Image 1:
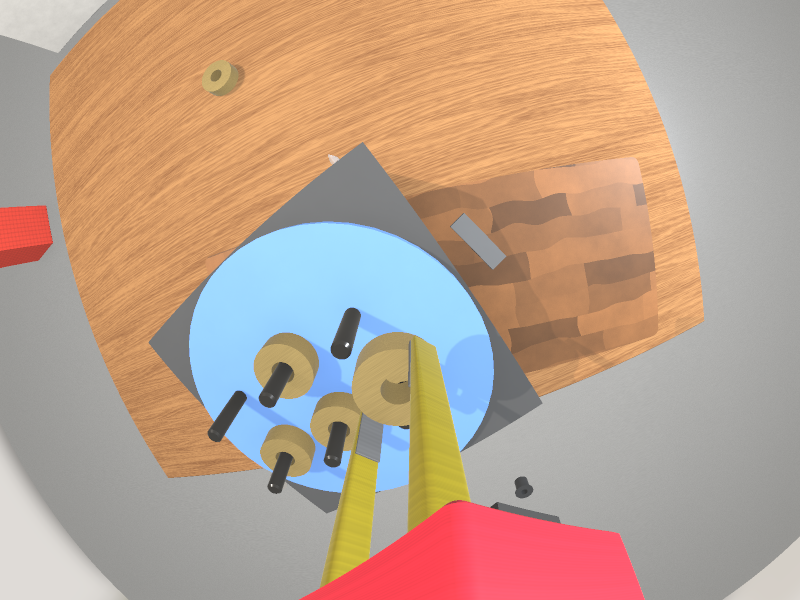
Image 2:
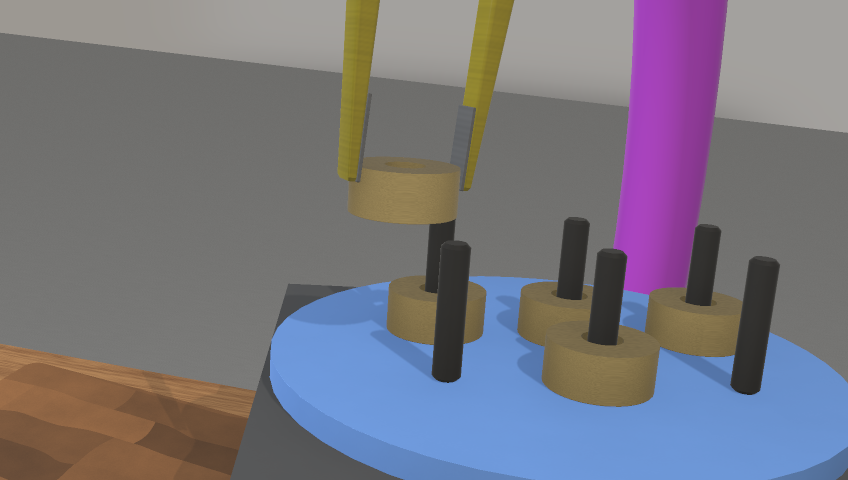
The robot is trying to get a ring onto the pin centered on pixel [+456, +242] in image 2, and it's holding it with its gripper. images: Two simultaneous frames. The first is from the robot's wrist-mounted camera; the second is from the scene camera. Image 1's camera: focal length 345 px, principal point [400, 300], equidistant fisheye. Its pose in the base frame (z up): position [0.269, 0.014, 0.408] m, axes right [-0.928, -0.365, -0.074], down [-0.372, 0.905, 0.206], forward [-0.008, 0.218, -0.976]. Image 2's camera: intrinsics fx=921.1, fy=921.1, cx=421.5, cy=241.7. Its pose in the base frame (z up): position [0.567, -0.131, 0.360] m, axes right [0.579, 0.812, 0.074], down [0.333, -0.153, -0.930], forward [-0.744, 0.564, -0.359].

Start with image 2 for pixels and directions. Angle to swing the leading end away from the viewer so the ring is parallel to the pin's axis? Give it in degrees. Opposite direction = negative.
0
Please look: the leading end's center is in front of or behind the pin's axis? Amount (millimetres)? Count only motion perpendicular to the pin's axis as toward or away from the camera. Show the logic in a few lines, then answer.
Image 2: leading end at [402, 212], pin at [456, 242]
Image 1: leading end at [397, 370], pin at [340, 351]
Let g be the gap along the axis, d the offset away from image 2's camera, and s the offset to the right in image 2
s ≈ -24.1 mm
In image 2 it looks 11.5 mm out along the axis: 0.97 g + 0.22 d + 0.01 s = 11.5
In image 1 it looks 34.6 mm across the axis (right is positive): 0.78 d - 0.62 s = 34.6
Solving: g = 6.4 mm, d = 25.2 mm
Answer: 25.2 mm behind
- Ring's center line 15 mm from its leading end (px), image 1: [398, 383]
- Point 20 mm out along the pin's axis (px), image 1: [335, 368]
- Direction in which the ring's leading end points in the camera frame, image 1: [-0.01, -0.32, 0.95]
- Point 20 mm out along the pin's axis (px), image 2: [460, 195]
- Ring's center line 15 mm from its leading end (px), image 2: [404, 179]
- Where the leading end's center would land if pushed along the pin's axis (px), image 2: [401, 226]
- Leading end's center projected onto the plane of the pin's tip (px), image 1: [397, 364]
